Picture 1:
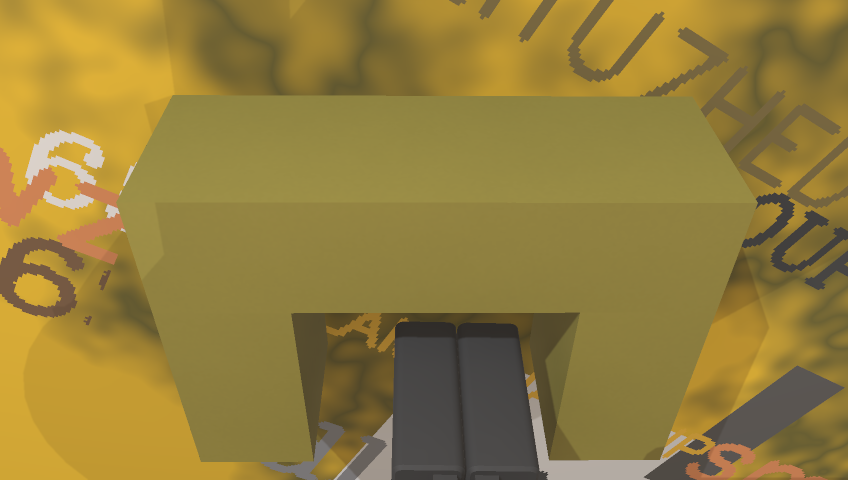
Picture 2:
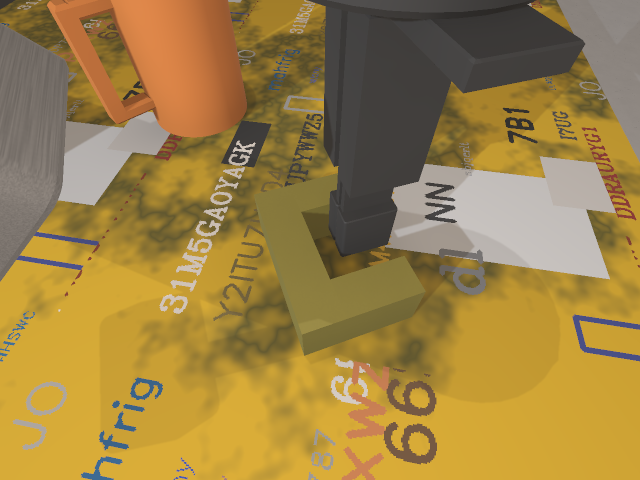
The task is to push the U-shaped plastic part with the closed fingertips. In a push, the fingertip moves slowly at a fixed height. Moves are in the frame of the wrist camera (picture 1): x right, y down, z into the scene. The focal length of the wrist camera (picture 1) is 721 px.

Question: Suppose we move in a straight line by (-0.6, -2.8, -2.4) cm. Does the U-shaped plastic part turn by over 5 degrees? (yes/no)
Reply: no

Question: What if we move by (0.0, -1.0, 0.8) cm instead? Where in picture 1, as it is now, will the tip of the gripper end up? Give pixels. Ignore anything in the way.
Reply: (450, 309)

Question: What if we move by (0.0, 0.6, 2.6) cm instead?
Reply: (447, 379)

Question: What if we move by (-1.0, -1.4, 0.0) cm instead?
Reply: (394, 290)

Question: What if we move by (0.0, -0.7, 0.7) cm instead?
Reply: (450, 326)
